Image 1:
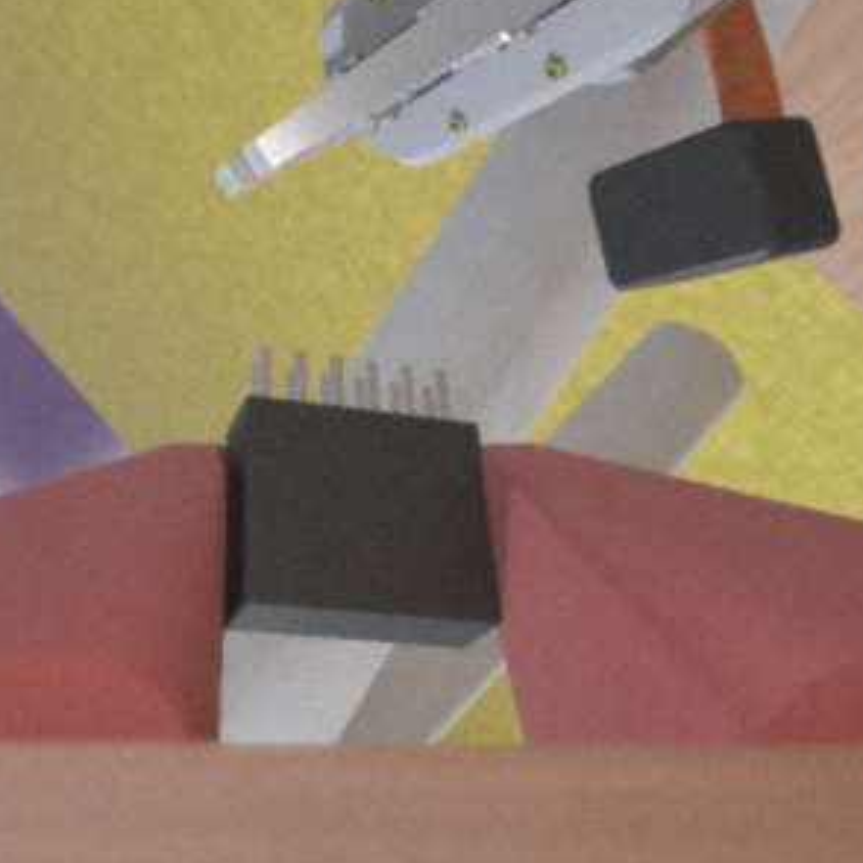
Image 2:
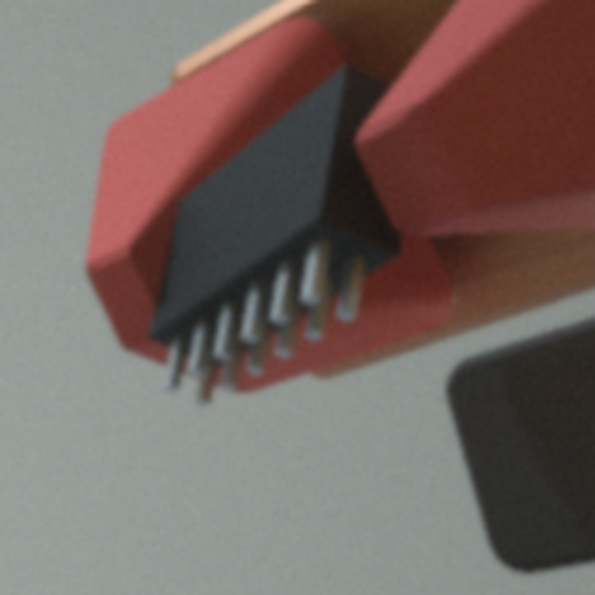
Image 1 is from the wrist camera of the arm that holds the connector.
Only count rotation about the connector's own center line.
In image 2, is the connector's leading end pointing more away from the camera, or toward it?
toward

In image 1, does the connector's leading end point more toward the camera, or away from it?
away

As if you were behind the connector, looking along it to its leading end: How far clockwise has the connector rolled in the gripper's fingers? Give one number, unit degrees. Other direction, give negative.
14

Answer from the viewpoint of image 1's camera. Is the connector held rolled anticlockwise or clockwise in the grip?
clockwise
